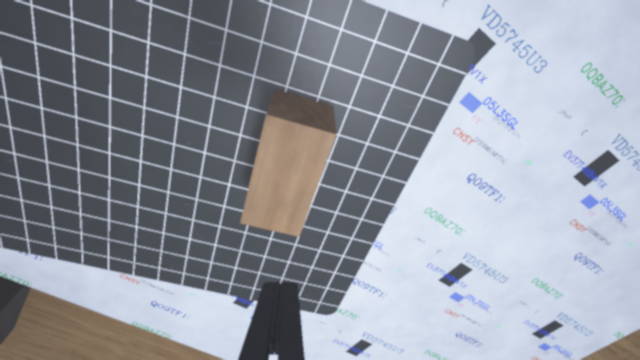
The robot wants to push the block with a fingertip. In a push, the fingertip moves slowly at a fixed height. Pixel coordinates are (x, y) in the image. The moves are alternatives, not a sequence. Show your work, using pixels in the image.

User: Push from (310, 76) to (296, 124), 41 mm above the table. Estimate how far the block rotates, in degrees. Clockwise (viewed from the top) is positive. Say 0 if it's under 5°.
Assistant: Center of mass: (287, 164)
Looking along the push, its line passes 3 mm right of the center of mass.
That leaves almost no lever to turn it.
Answer: 0

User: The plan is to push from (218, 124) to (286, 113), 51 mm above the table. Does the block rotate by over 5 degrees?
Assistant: Center of mass: (287, 164)
Looking along the push, its line passes 60 mm left of the center of mass.
Pushing on the left turns it clockwise.
Answer: Yes.

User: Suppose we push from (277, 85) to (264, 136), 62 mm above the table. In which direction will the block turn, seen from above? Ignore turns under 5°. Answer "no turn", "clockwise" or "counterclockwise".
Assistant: Center of mass: (287, 164)
Looking along the push, its line passes 28 mm right of the center of mass.
Pushing on the right turns it counterclockwise.
Answer: counterclockwise

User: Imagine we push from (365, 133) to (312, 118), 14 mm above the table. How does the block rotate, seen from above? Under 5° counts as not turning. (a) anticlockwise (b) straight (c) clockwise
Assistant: Center of mass: (287, 164)
Looking along the push, its line passes 47 mm right of the center of mass.
Pushing on the right turns it counterclockwise.
Answer: a

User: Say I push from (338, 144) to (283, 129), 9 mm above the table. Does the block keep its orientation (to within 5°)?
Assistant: Center of mass: (287, 164)
Looking along the push, its line passes 25 mm right of the center of mass.
Pushing on the right turns it counterclockwise.
Answer: No.
